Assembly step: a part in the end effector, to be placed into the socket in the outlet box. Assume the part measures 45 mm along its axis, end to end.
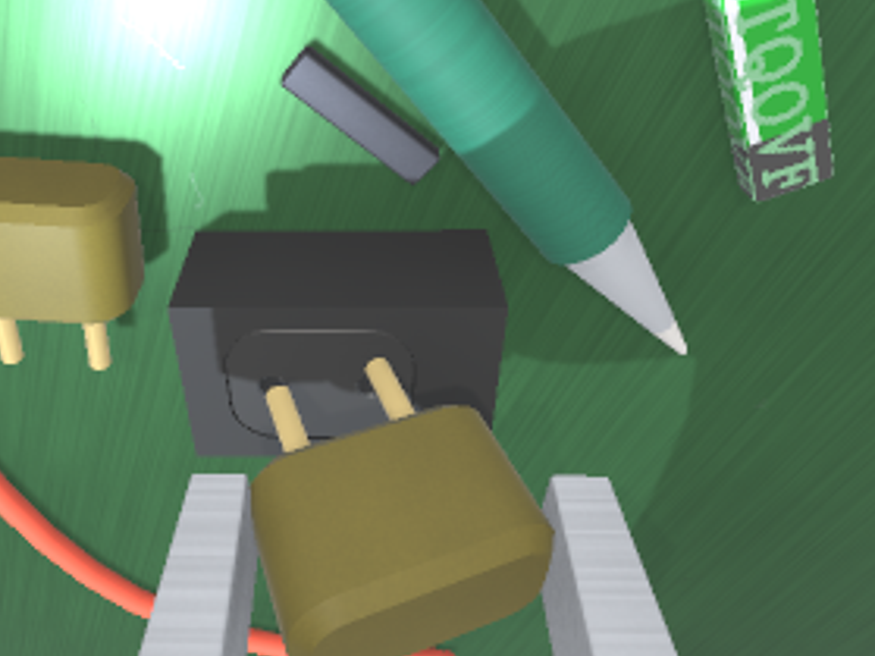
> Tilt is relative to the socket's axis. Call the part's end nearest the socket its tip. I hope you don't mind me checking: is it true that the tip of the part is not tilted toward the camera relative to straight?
No
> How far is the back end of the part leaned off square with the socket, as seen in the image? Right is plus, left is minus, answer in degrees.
21°
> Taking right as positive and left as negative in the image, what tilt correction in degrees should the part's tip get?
21°
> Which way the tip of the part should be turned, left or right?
It should be turned to the right.
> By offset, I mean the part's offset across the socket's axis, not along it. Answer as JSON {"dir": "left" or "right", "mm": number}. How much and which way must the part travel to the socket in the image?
{"dir": "left", "mm": 1.1}
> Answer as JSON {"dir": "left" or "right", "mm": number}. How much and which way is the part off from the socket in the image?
{"dir": "right", "mm": 1.1}
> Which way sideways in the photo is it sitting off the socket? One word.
right
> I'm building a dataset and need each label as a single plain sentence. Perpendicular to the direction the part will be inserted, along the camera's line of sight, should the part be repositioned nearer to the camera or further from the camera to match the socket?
It should be repositioned further from the camera.
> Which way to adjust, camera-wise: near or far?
Far.
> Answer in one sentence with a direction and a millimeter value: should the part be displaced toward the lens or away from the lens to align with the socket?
It should be displaced 6.5 mm away from the lens.
